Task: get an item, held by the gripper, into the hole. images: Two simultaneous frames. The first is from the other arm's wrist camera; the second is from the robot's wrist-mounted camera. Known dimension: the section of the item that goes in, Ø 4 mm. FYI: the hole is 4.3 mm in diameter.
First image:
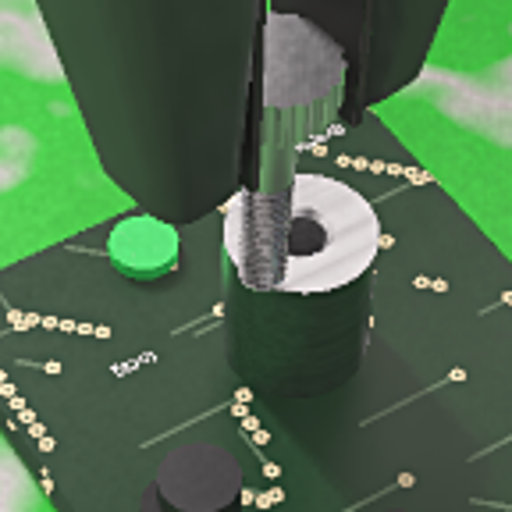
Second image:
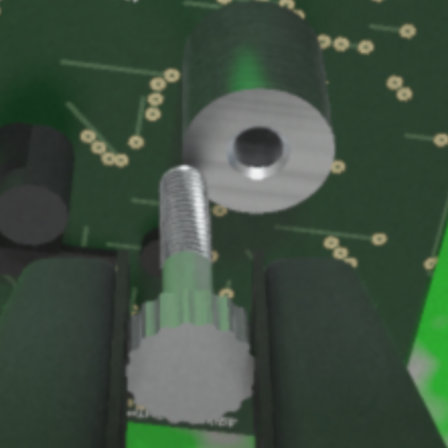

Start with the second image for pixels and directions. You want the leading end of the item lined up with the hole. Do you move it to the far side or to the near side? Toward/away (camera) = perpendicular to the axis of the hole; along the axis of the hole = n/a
near side
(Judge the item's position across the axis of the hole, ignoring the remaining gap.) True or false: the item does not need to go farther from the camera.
True
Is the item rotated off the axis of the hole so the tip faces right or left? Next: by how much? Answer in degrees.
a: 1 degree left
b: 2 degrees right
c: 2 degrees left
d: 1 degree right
c
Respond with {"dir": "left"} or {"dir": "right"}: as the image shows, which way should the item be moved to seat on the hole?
{"dir": "right"}
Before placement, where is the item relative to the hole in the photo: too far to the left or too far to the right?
It's too far to the left.
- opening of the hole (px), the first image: (301, 232)
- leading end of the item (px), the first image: (261, 273)
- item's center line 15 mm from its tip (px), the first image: (271, 129)
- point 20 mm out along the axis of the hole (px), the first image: (314, 38)
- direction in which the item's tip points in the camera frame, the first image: [-0.03, 0.50, 0.86]
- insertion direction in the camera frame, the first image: [-0.01, 0.49, 0.87]
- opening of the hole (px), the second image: (258, 152)
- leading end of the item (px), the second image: (183, 184)
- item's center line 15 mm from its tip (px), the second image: (188, 311)
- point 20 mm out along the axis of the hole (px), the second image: (268, 322)
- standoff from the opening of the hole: 2 mm
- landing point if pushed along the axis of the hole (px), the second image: (183, 172)
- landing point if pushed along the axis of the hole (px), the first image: (261, 286)
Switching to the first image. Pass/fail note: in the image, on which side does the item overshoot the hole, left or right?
Left
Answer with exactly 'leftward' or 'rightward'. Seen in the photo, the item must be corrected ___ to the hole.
rightward
